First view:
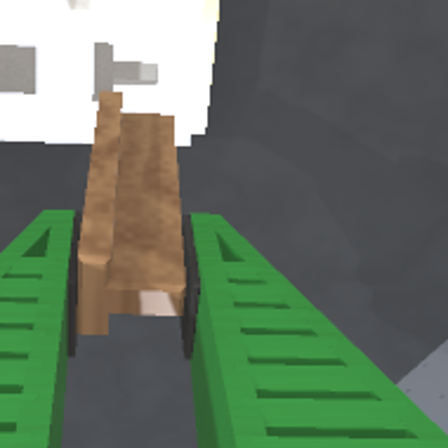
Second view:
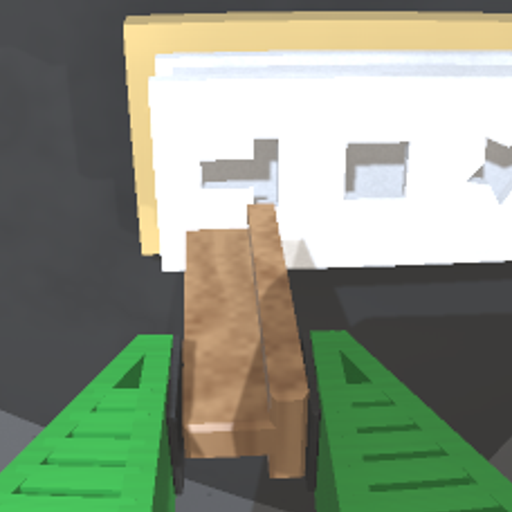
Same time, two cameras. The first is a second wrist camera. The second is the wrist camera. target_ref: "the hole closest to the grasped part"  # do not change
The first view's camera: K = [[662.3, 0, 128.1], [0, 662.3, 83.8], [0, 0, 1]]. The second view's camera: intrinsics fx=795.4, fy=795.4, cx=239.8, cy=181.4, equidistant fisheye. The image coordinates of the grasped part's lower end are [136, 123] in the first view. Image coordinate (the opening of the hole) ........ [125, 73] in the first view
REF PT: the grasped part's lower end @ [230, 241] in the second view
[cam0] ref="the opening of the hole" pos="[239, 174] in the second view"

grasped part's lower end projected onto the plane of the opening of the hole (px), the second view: [230, 177]
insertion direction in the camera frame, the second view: [-0.01, -0.46, 0.89]
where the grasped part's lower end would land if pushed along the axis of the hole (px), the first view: [133, 71]

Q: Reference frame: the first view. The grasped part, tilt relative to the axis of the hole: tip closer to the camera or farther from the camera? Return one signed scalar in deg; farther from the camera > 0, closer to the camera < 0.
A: 0
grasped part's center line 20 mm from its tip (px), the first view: [134, 186]

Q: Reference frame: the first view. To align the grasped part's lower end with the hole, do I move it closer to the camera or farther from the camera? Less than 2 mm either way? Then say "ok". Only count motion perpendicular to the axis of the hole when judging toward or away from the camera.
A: ok
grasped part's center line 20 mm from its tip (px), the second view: [235, 314]
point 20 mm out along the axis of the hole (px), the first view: [126, 119]
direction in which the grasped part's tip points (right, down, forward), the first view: [0.03, -0.47, 0.88]

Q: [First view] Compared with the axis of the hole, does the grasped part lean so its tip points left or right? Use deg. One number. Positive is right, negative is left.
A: 2

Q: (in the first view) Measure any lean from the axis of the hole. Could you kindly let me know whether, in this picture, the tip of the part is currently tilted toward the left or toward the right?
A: The tip is tilted toward the right.
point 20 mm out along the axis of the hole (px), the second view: [241, 229]

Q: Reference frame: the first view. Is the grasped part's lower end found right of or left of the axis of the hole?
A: right

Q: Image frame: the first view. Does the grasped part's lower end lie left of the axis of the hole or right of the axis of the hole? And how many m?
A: 0.0018 m right

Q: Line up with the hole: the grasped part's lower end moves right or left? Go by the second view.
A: right

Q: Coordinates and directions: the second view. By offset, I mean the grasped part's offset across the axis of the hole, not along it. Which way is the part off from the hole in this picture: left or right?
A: left
